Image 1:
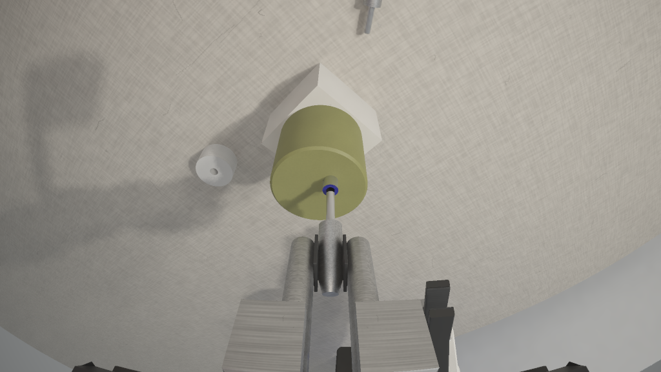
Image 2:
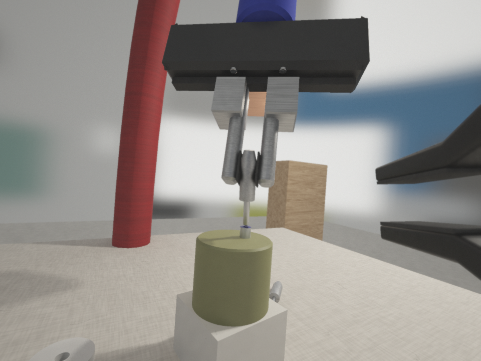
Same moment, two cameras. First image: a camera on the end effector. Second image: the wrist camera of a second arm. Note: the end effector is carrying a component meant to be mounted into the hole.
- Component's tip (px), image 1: (330, 192)
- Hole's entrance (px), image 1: (330, 190)
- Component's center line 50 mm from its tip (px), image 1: (330, 293)
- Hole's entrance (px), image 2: (245, 226)
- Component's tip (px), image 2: (245, 224)
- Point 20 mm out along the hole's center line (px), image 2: (247, 197)
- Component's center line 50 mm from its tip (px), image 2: (249, 150)
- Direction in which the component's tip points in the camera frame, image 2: [-0.04, 0.97, 0.22]
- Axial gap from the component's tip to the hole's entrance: 1.5 mm
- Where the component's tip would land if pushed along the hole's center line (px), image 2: (245, 226)
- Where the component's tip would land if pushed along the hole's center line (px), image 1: (330, 190)
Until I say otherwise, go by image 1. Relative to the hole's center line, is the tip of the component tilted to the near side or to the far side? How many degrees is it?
Near side, 12.6°
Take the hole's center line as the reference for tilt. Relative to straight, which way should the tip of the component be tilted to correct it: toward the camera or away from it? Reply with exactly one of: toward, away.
away
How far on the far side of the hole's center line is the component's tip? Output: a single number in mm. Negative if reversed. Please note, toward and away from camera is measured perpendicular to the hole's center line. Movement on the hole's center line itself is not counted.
-0.1
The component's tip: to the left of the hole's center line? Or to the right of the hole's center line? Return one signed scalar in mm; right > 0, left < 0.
0.0
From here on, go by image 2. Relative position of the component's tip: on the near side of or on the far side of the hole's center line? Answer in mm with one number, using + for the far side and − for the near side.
0.0
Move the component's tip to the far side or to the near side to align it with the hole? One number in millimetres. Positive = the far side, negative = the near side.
0.0
